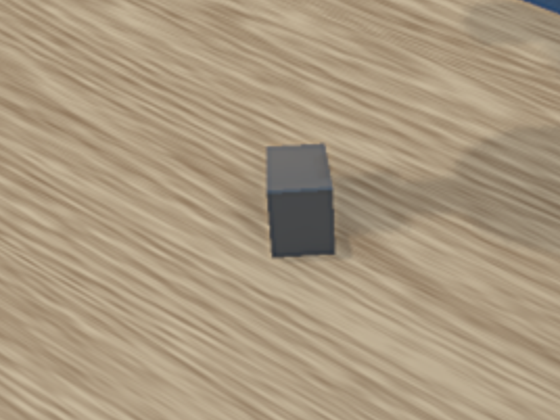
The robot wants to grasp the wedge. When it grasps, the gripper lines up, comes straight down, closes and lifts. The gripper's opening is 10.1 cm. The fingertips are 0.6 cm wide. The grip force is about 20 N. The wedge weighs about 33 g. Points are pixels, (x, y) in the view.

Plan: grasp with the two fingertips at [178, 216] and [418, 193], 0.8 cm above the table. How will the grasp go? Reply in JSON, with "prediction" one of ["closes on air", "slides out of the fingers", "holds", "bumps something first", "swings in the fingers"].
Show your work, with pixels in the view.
Way in: clear.
The fingers overlap it by 1.8 cm from their tips.
Width at the pads: 2.6 cm
Once gripped, the pads press on it head-on.
Weight: about 33 g
Center of mass: [299, 194], 0.3 cm horizontally from the middle of where it's gripped
The pads can hold that.
Answer: {"prediction": "holds"}
